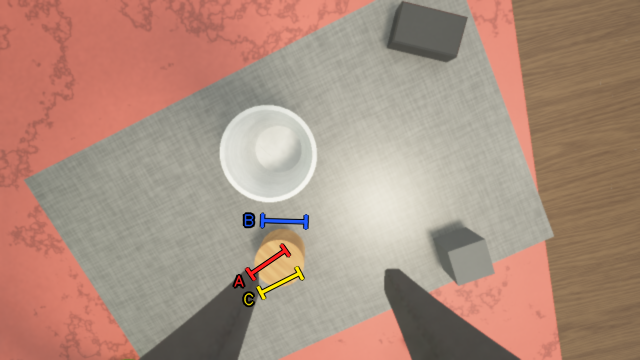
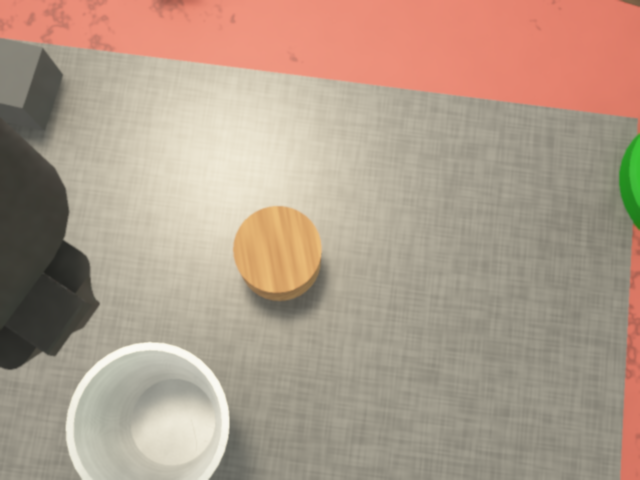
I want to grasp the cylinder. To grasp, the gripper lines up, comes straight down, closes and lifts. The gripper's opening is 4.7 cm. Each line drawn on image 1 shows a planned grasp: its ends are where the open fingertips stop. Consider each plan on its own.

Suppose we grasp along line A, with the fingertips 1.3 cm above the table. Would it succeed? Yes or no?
No

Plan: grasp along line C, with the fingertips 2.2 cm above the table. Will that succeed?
No.

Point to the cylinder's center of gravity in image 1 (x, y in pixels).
(281, 256)
